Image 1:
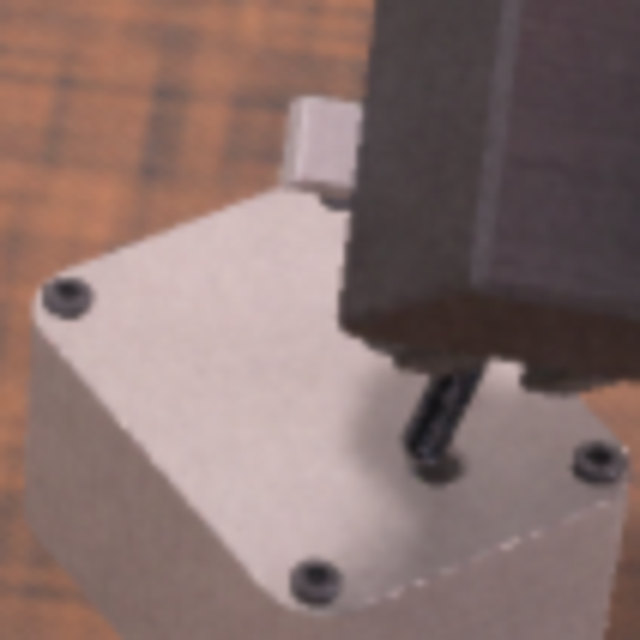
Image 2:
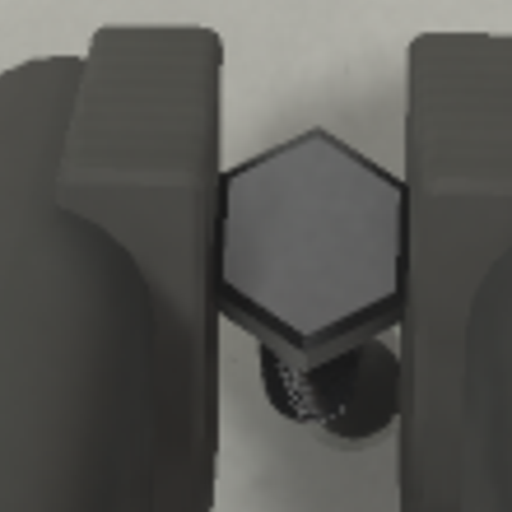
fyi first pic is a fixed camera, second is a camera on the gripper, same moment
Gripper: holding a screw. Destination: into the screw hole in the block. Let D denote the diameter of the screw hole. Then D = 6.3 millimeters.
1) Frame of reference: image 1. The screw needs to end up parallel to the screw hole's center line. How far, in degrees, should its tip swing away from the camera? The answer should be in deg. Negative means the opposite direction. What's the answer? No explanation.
+2
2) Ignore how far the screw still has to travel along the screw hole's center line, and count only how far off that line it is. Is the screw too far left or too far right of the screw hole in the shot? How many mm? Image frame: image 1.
Left, 2.0 mm
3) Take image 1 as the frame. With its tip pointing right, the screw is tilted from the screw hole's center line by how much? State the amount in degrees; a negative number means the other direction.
-14
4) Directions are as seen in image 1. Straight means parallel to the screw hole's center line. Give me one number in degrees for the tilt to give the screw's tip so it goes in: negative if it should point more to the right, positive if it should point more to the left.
-14°
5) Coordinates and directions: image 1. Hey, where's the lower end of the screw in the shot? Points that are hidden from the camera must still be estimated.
[422, 447]
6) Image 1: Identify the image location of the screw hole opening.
[436, 462]
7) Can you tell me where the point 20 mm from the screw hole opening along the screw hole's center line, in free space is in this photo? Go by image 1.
[452, 345]
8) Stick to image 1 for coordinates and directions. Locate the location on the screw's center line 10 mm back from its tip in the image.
[449, 390]
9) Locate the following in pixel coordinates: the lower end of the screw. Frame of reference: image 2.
[309, 375]
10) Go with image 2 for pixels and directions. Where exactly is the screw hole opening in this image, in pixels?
[351, 383]
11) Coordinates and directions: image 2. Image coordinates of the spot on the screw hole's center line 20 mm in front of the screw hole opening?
[271, 315]
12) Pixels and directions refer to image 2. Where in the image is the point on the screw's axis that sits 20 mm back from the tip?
[310, 309]
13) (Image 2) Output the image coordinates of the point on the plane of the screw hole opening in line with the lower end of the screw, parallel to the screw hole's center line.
[319, 383]
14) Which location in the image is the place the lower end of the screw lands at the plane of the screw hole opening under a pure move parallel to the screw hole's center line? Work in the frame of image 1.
[420, 463]
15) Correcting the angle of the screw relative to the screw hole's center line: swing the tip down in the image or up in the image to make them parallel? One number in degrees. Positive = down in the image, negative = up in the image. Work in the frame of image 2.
+1
